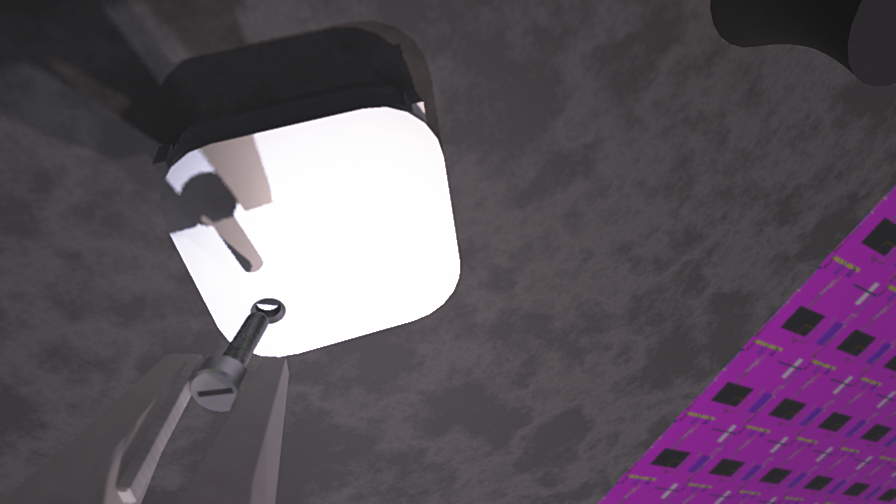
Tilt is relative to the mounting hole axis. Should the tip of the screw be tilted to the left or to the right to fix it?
The tip should be tilted to the left.

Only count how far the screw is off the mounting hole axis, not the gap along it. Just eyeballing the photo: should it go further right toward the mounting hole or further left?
It should go further right.

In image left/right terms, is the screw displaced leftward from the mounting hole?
Yes

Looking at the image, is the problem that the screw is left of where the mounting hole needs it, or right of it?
It's left of it.

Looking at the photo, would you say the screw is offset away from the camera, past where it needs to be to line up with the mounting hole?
No

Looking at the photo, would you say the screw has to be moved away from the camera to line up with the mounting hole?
Yes

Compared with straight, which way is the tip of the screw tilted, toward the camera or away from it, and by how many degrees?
Away from the camera, 6°
